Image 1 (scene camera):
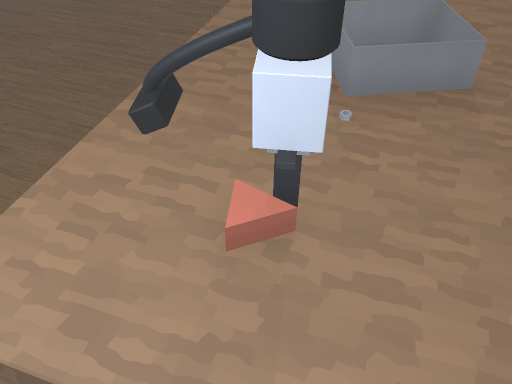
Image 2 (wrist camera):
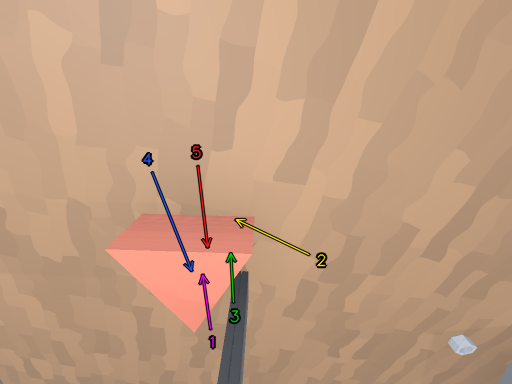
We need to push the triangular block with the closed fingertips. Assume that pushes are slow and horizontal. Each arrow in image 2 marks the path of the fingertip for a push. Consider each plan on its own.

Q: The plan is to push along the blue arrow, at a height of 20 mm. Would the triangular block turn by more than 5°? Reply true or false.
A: false

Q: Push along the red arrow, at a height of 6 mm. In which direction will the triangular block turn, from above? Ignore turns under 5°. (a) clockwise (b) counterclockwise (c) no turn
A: a

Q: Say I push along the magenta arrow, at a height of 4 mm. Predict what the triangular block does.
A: It slides along with almost no turn.
